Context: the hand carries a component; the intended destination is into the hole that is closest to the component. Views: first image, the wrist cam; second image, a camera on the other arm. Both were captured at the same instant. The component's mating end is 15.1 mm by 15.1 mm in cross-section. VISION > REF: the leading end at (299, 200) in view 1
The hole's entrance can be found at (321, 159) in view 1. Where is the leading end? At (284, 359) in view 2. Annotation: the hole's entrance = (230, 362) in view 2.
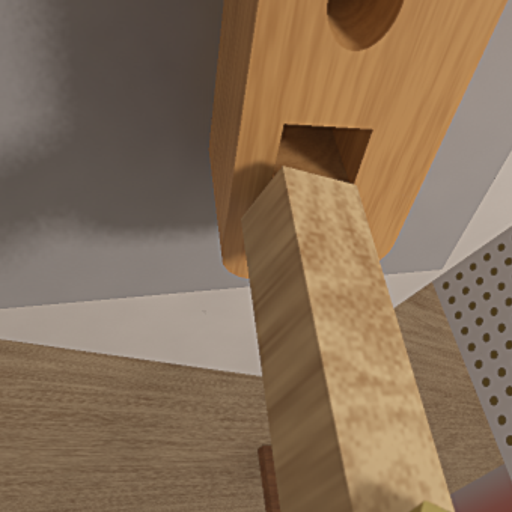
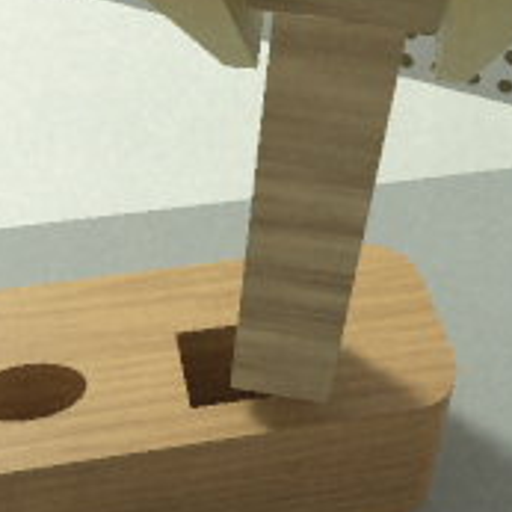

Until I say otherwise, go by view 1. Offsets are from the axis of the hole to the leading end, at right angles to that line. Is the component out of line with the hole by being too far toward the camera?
No

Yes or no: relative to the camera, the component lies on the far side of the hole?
Yes

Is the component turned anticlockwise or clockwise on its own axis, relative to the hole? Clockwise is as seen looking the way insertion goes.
clockwise

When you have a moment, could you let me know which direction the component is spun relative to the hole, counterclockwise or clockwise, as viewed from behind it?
Clockwise

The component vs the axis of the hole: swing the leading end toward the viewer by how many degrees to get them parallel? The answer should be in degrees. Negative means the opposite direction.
-3

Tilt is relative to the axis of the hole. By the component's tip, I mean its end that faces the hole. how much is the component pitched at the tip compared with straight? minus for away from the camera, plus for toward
+3°

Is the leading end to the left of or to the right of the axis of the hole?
left

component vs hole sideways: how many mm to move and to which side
6 mm, right

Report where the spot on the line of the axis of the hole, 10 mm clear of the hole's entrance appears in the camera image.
(333, 200)

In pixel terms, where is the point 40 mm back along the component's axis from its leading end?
(346, 418)

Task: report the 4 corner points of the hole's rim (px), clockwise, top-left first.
(283, 123), (373, 129), (352, 189), (269, 189)

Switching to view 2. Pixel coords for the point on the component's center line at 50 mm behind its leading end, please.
(326, 103)

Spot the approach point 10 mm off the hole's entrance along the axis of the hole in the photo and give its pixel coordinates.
(231, 321)

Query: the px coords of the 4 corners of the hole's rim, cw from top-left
(174, 333), (268, 320), (289, 394), (190, 408)

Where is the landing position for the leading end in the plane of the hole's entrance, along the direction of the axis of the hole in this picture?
(283, 369)

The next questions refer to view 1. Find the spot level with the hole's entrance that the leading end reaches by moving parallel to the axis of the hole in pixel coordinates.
(297, 190)
